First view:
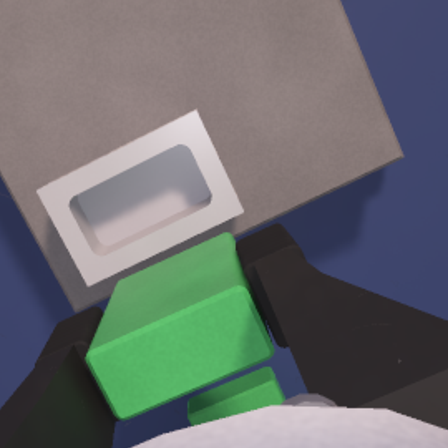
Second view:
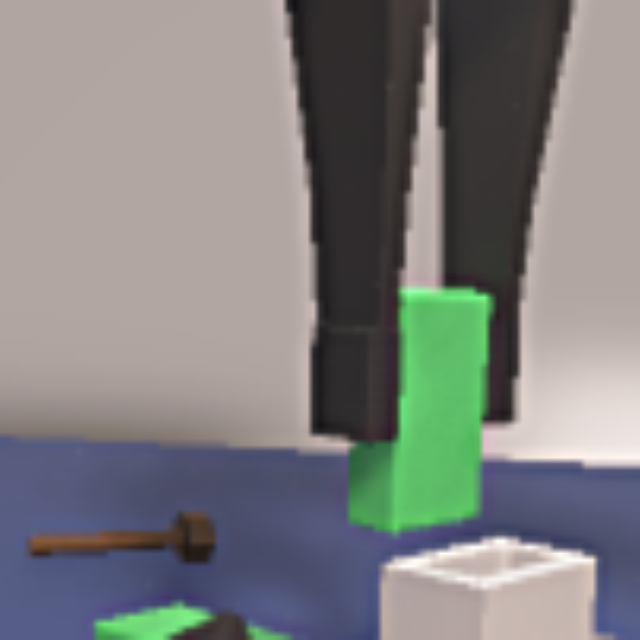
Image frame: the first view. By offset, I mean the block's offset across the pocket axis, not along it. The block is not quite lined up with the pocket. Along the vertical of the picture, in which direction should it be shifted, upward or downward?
Upward

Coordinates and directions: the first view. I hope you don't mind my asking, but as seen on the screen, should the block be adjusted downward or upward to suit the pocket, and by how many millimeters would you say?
Upward, 19 mm

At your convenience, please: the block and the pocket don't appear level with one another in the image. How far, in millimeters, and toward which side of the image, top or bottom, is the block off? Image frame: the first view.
Toward the bottom, 19 mm

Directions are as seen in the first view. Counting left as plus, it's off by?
-11 mm
